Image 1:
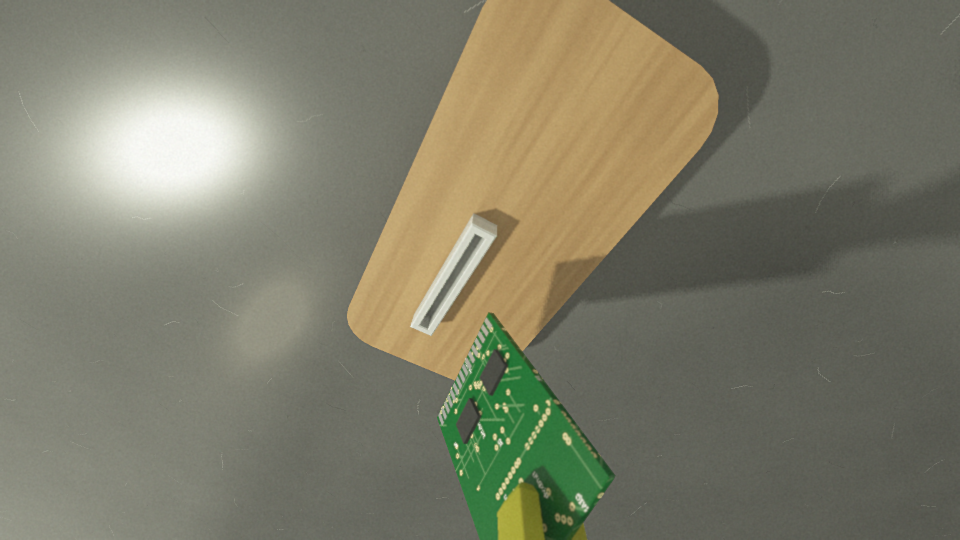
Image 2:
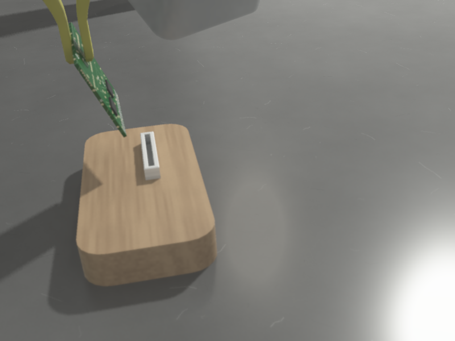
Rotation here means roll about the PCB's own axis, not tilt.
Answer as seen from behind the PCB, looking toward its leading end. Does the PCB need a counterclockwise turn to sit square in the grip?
no
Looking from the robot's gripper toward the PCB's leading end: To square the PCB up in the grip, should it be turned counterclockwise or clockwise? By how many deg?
2° clockwise
